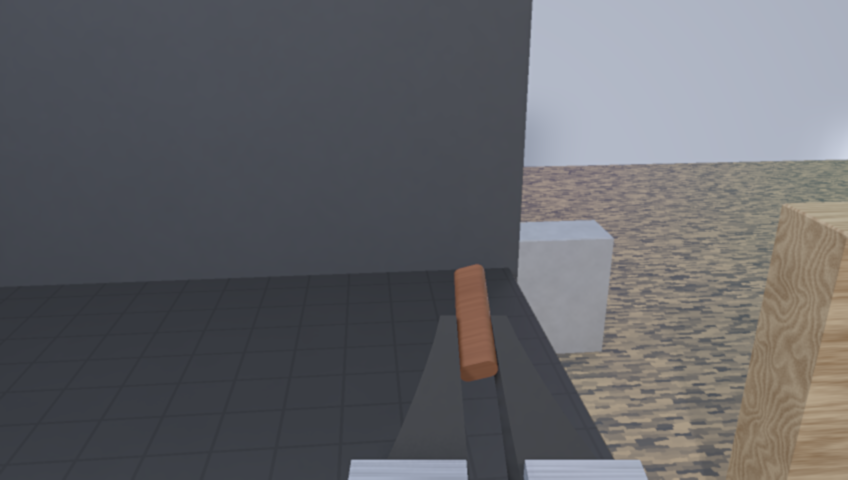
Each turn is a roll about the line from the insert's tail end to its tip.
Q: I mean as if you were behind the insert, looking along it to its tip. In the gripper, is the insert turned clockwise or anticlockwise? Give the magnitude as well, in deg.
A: Anticlockwise, 17°
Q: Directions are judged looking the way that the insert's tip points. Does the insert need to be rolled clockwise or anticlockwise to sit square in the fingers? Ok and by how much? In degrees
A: Clockwise, 17°
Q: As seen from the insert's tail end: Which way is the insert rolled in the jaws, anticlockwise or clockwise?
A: Anticlockwise
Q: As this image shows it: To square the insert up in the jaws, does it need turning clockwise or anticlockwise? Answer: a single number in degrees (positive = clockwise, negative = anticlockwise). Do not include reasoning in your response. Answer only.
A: 17
